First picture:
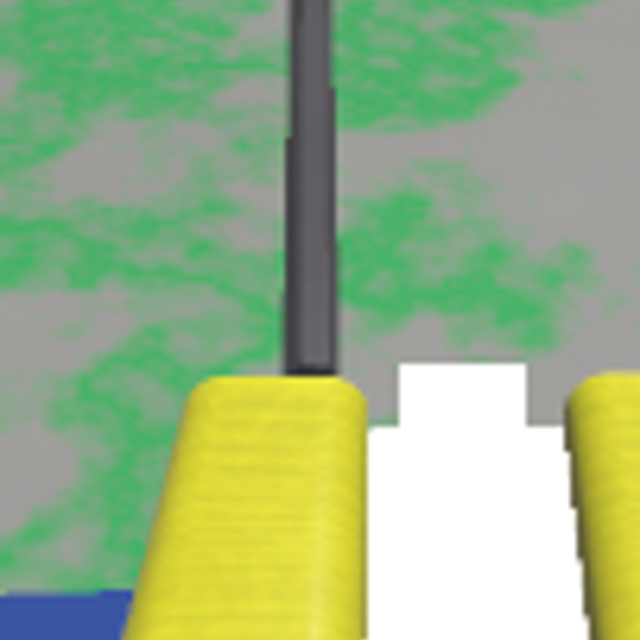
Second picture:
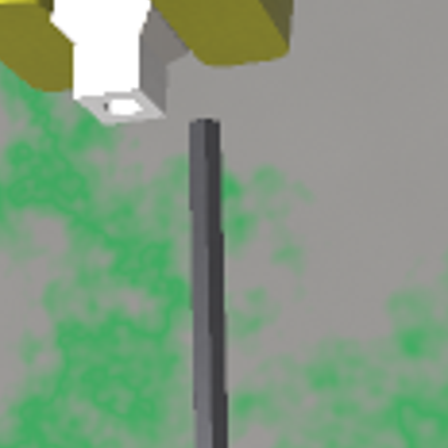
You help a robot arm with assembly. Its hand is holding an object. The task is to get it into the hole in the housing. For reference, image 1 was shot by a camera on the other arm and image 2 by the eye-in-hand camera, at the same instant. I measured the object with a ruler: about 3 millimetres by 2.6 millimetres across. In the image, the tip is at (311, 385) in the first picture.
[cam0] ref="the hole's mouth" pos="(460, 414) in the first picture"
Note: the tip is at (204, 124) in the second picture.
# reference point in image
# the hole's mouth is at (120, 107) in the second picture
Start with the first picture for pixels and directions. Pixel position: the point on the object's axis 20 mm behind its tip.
(311, 163)
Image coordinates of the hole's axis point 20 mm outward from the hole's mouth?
(450, 182)
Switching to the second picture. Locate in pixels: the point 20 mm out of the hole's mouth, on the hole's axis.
(114, 330)
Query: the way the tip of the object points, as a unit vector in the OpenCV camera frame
[-0.01, -0.99, 0.16]
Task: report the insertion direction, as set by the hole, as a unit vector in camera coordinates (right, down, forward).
[0.02, -0.99, 0.15]
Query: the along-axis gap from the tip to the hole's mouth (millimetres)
2
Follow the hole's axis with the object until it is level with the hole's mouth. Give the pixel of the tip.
(204, 96)
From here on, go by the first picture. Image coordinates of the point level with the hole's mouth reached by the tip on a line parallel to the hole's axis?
(309, 418)
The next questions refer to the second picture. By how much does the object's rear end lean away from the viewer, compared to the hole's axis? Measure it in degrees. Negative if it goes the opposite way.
-1
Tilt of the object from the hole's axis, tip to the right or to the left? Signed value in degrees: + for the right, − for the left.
-2
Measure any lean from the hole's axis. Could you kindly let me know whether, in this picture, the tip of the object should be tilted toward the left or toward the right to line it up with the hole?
The tip should be tilted toward the right.
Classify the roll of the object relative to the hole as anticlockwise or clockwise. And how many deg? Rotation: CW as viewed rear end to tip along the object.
Unclear from this view: somewhere between 43° clockwise and 13° clockwise. A closer look or another angle would help.
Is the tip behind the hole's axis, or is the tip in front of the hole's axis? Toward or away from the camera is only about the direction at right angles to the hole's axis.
in front
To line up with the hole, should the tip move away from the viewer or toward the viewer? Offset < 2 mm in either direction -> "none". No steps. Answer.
away
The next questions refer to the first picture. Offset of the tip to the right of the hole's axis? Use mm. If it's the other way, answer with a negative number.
-8
